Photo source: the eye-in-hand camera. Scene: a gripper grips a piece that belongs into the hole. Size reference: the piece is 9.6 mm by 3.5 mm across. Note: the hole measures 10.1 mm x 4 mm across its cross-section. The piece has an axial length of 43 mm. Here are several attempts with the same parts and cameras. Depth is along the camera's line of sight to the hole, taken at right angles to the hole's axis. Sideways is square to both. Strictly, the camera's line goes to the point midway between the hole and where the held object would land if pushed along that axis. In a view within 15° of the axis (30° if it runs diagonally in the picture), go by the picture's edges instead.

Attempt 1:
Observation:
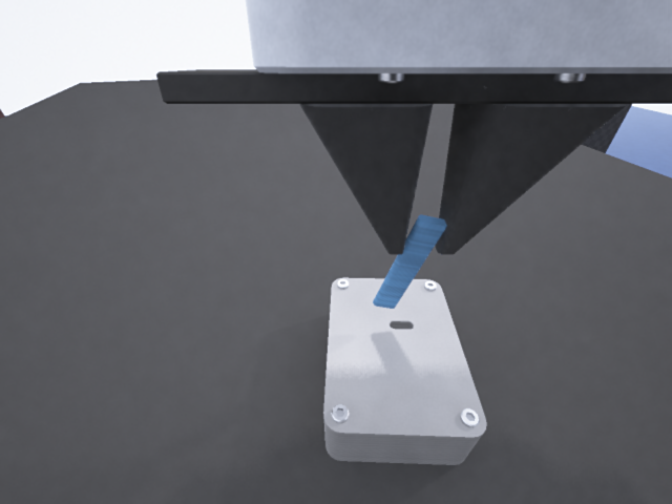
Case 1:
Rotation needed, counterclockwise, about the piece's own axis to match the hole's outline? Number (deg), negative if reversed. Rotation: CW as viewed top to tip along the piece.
-2

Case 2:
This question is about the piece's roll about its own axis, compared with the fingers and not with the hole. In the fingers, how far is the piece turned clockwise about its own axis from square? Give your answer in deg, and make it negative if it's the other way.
1

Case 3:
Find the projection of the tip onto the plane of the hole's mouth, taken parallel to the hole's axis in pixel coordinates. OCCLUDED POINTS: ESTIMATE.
(381, 323)

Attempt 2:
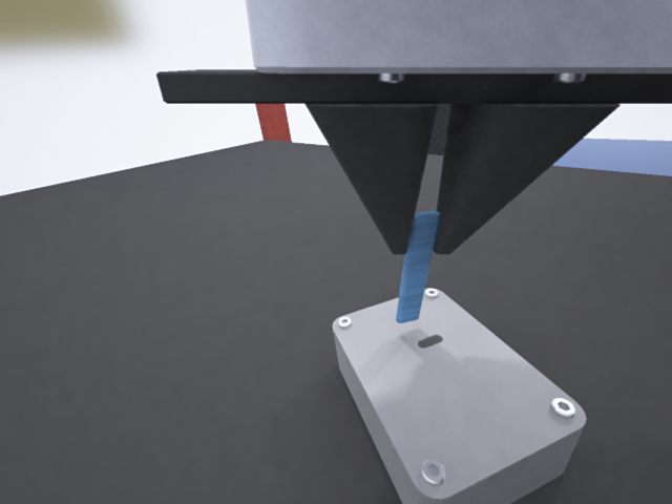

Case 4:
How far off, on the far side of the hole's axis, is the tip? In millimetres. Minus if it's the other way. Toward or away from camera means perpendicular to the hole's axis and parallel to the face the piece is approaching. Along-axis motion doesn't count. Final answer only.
5.3

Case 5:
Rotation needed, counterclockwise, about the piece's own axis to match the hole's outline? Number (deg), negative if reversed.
2

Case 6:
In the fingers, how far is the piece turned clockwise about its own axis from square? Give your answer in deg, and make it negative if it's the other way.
-18

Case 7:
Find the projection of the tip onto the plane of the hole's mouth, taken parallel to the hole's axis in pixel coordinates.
(407, 329)

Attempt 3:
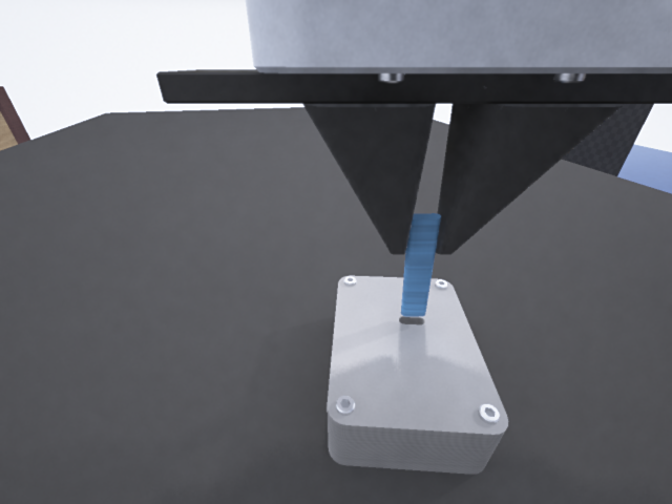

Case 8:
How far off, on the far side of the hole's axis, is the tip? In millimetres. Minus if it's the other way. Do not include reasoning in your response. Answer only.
-0.1

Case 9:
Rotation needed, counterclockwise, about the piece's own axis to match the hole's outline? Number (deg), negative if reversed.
2

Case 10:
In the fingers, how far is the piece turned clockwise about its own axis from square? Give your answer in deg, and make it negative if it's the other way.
5

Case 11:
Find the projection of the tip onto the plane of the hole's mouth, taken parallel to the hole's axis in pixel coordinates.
(411, 320)

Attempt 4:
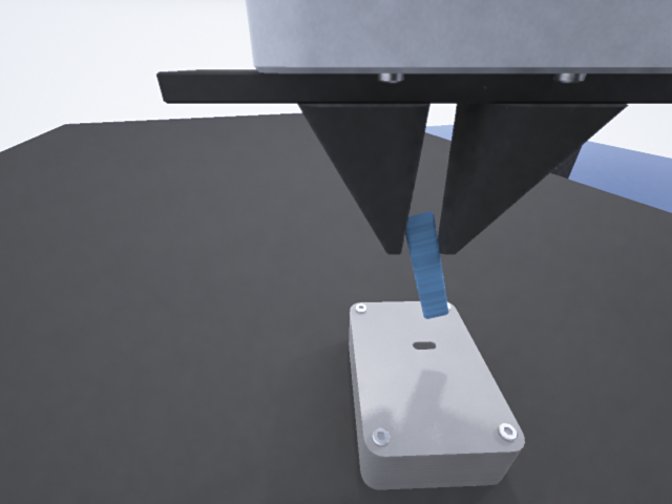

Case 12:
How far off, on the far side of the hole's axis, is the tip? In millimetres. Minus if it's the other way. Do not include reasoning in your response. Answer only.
-3.2

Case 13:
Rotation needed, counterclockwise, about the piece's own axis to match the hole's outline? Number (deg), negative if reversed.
2

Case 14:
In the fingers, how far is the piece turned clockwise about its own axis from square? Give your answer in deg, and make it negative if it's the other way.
0

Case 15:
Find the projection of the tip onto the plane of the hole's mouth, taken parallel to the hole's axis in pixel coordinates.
(426, 351)

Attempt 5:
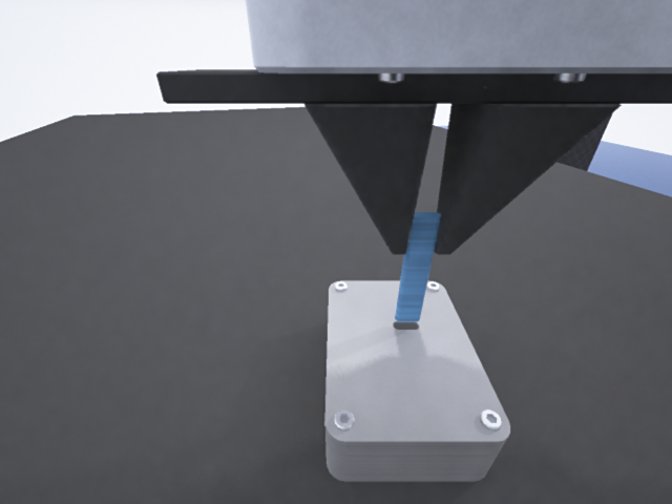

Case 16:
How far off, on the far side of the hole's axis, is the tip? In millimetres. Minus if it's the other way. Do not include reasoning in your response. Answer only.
0.0

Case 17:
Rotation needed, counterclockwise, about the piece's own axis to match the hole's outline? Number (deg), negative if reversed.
0

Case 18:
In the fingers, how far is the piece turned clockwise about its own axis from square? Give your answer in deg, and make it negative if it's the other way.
0

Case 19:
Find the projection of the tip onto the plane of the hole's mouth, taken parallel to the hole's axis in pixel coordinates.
(406, 325)

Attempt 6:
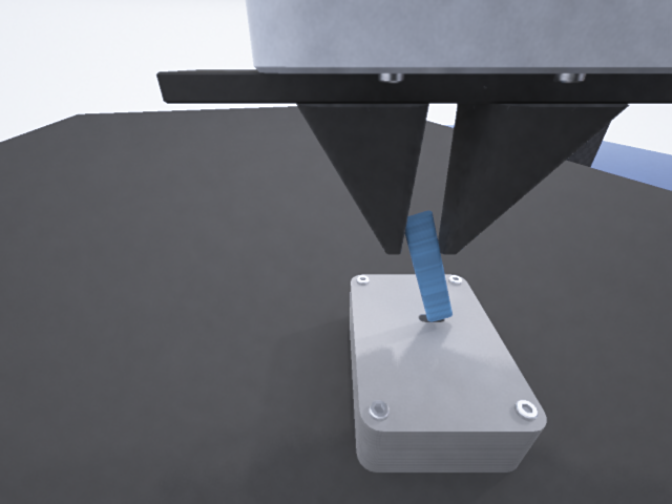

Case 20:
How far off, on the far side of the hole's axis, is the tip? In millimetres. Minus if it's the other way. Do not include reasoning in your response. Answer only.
-1.0

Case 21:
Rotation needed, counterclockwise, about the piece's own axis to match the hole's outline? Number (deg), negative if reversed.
0

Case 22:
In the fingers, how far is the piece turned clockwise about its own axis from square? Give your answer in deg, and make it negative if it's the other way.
0

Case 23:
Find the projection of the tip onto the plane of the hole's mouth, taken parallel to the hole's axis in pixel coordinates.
(438, 321)

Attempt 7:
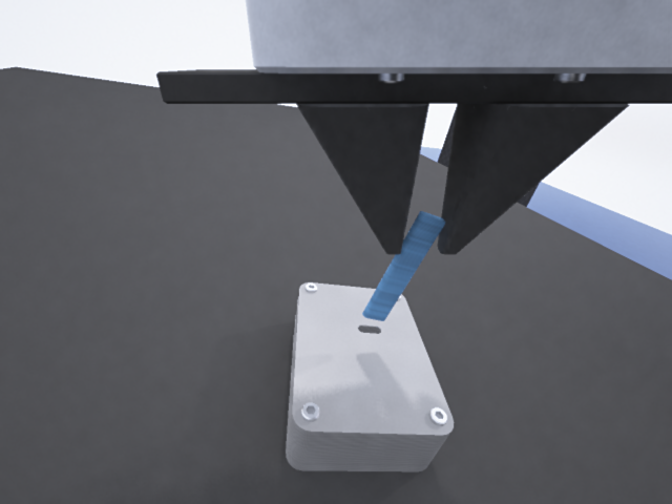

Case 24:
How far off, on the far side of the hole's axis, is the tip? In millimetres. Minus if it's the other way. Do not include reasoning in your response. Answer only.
-8.1

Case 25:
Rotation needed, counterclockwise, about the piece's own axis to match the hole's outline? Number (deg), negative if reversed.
-4

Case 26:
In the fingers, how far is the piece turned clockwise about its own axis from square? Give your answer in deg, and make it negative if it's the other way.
-8

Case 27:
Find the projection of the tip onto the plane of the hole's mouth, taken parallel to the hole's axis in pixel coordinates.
(365, 342)
